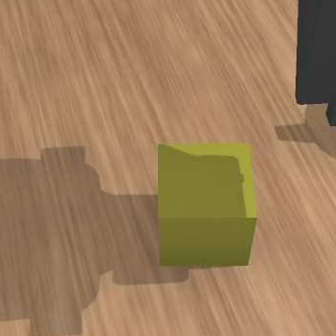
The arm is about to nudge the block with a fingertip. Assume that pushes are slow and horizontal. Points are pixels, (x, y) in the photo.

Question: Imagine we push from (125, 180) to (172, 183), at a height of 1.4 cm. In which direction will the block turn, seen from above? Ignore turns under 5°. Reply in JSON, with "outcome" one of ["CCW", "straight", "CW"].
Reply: {"outcome": "CW"}

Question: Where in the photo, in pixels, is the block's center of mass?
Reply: (203, 205)
